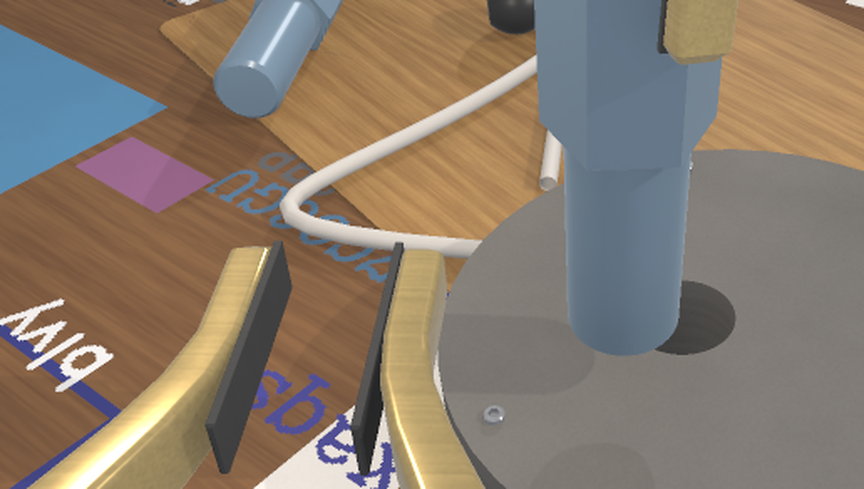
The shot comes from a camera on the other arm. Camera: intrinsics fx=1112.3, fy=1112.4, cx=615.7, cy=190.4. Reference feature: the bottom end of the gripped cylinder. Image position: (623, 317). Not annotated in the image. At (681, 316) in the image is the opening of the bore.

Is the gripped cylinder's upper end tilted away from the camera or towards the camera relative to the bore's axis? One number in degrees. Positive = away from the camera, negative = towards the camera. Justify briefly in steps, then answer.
Leading end at (623, 317)
50 mm back along its center line: (628, 130)
If it were straight, that would be at (617, 113)
The difference has a component of 15.3 px towards the camera
At about 3.02 px/mm, that's 15.3 / 3.02 = 5.1 mm
Its upper end leans asin(5.1 / 50) = 6° that way, so its leading end points away from the camera
So: -6

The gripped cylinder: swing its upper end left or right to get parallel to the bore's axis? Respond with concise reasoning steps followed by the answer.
Leading end at (623, 317)
50 mm back along its center line: (628, 130)
If it were straight, that would be at (617, 113)
The difference has a component of 11.3 px right
At about 5.56 px/mm, that's 11.3 / 5.56 = 2.0 mm
Its upper end leans asin(2.0 / 50) = 2° that way, so its leading end points left
So: left

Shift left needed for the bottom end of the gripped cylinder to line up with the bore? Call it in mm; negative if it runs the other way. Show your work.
Leading end at (623, 317), bore at (681, 316)
Gap along the axis ≈ 12.9 mm
Pushed straight in, it lands at (624, 361)
Its miss has a component of 57.1 px left
Scale that way ≈ 4.55 px/mm
Offset = 57.1 / 4.55 = 12.5 mm
So: -12.5

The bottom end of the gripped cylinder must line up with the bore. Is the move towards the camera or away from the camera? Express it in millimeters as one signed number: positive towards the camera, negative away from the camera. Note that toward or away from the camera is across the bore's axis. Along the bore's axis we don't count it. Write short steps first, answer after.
Leading end at (623, 317), bore at (681, 316)
Gap along the axis ≈ 12.9 mm
Pushed straight in, it lands at (624, 361)
Its miss has a component of 45.4 px towards the camera
Scale that way ≈ 3.17 px/mm
Offset = 45.4 / 3.17 = 14.3 mm
So: -14.3
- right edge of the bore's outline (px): (735, 315)
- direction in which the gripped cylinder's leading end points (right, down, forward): [-0.01, 0.74, 0.67]
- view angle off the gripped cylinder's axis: 41°
